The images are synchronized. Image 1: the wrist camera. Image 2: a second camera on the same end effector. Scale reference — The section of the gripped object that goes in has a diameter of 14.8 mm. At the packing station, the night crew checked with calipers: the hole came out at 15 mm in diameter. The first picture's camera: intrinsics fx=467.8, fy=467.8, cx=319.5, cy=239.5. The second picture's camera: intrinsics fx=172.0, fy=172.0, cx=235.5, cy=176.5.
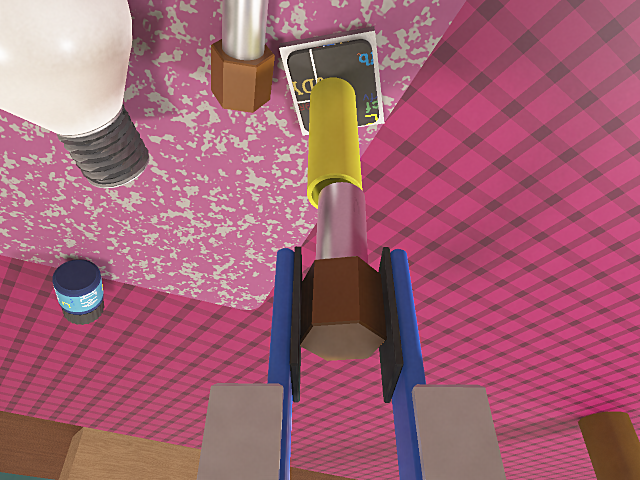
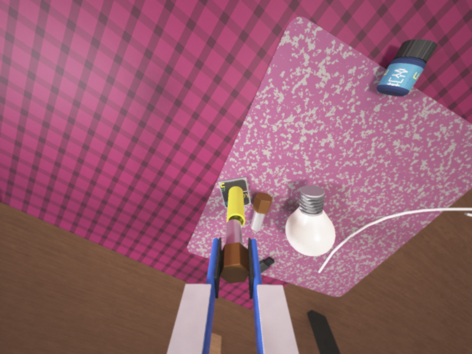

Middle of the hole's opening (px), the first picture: [334, 194]
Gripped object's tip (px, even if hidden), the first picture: [341, 196]
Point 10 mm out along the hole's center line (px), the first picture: [335, 217]
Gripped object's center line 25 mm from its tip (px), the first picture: [341, 259]
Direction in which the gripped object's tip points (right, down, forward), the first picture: [0.03, -0.77, 0.64]
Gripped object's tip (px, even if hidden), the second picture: [233, 224]
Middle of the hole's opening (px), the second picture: [235, 221]
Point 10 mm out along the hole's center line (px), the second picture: [235, 228]
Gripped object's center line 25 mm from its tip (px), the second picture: [234, 245]
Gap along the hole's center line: 2.8 mm
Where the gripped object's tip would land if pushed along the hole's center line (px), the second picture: [233, 222]
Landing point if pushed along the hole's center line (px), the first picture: [341, 190]

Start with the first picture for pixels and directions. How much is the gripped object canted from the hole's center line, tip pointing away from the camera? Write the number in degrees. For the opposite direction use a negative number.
0

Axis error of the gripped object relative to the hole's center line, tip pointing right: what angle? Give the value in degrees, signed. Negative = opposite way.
+1

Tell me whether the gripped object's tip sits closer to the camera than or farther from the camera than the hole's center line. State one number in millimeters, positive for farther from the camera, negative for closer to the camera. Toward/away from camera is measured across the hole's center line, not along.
-1.7

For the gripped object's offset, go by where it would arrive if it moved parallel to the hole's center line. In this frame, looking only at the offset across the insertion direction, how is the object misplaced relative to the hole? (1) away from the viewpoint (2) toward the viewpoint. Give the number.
2

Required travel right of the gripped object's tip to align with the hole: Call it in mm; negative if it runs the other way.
-2.2

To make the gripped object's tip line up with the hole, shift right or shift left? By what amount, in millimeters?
2.2 mm left

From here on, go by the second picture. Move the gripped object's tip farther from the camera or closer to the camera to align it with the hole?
Closer

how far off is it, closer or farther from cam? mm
farther, 1.9 mm

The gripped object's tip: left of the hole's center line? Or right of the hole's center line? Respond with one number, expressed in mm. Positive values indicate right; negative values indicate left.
-2.1

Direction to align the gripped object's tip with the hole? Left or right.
Right
